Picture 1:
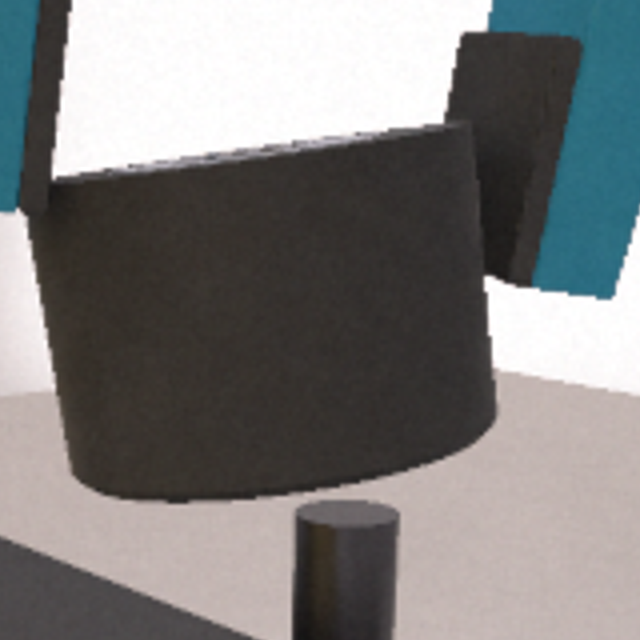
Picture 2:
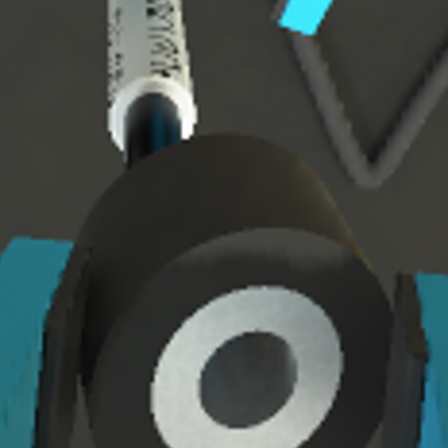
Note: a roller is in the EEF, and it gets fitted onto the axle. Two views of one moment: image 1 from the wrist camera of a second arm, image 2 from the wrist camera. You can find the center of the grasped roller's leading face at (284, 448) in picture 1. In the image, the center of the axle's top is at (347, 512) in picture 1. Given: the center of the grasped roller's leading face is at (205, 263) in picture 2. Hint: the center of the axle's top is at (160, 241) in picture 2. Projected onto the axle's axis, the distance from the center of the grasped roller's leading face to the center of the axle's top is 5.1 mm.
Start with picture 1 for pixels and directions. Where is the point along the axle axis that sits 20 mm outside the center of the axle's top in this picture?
(355, 240)

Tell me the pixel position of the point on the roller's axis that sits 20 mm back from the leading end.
(246, 167)

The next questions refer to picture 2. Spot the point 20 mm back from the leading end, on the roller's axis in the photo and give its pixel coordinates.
(246, 373)

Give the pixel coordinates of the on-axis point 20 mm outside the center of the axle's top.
(166, 337)

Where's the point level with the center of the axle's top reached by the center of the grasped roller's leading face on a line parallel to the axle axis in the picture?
(203, 241)

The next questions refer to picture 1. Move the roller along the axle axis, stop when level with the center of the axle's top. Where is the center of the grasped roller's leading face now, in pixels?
(283, 515)

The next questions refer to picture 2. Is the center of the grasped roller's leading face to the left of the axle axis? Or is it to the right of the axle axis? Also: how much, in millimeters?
right, 4.9 mm

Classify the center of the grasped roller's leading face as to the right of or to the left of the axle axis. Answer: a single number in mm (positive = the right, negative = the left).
+4.9

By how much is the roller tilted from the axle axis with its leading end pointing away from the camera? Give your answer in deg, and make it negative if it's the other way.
-4

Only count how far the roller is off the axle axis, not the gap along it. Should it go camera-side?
Yes.

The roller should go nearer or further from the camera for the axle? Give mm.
Nearer, 0.8 mm.

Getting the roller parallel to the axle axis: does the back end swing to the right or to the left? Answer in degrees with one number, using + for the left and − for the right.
+8

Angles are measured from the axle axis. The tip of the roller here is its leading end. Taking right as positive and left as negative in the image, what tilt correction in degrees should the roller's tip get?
8°

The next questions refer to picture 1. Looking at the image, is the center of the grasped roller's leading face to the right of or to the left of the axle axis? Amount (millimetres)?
left, 4.8 mm

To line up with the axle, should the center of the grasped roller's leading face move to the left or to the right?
right
